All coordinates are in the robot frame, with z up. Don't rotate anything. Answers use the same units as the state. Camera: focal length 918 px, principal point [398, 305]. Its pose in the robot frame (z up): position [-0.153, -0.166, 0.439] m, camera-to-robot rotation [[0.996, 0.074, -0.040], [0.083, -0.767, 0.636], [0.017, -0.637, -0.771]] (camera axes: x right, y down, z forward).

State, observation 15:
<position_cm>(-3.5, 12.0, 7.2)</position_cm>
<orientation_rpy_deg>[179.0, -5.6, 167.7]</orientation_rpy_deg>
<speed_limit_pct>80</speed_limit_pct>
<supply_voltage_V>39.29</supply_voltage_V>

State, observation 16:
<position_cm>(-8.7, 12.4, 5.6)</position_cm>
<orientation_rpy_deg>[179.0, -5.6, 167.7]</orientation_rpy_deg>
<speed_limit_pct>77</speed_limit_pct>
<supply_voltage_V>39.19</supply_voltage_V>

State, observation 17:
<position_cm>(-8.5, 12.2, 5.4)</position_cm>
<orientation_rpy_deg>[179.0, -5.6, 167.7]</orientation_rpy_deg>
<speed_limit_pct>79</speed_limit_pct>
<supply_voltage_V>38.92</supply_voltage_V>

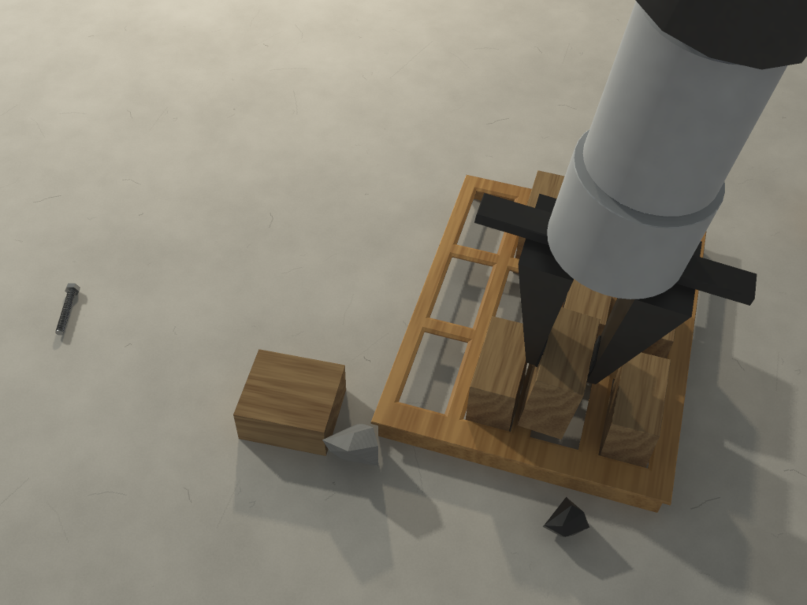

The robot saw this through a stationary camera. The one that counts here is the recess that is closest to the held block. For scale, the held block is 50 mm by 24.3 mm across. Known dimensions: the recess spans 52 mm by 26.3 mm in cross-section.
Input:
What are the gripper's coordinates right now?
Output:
(-8.5, 12.2, 5.4)
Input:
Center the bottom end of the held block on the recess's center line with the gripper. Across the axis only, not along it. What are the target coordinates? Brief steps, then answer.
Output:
Now at (-8.5, 12.2, 5.4)
Move by (0.9, -0.1, 0.0)
x: -8.5 + 0.9 = -7.6
y: 12.2 - 0.1 = 12.1
z: 5.4 + 0.0 = 5.4
So: (-7.6, 12.1, 5.4)
